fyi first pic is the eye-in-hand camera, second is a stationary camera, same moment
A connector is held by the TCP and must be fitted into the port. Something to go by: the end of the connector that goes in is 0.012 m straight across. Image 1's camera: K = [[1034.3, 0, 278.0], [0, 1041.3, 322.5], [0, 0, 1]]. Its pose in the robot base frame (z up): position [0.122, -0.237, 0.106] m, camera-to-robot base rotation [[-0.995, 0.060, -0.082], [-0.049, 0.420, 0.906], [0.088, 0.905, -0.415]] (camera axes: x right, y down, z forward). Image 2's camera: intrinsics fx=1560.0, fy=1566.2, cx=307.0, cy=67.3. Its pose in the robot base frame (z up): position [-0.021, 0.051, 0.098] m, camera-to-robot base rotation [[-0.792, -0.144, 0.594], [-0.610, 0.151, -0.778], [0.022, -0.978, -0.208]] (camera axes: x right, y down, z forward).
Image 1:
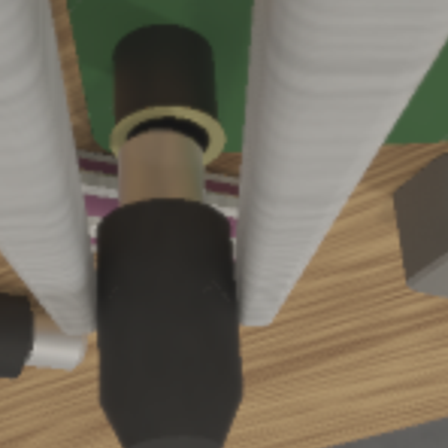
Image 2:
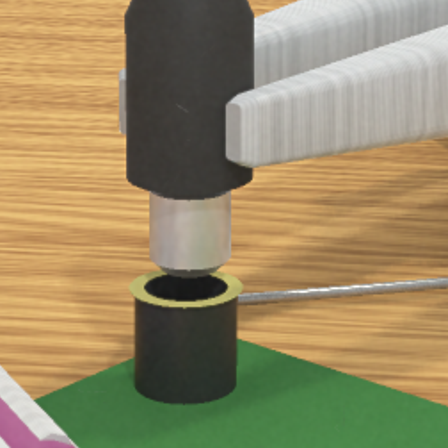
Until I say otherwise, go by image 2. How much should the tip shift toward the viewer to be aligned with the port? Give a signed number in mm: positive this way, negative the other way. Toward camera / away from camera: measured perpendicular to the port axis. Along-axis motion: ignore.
2
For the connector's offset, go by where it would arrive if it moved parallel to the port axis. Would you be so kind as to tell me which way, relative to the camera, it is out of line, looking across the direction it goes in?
Away from the camera
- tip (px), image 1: [159, 146]
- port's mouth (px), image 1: [167, 141]
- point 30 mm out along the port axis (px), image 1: [177, 331]
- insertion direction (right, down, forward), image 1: [-0.09, -0.91, 0.42]
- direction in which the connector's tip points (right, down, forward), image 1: [-0.09, -0.91, 0.40]
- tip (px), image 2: [190, 267]
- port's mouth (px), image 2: [186, 287]
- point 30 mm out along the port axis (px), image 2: [187, 86]
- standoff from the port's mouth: 2 mm
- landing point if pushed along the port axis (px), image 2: [190, 281]
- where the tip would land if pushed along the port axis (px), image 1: [159, 133]
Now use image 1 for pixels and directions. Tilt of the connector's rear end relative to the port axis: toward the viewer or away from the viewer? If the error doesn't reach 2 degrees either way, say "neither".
neither
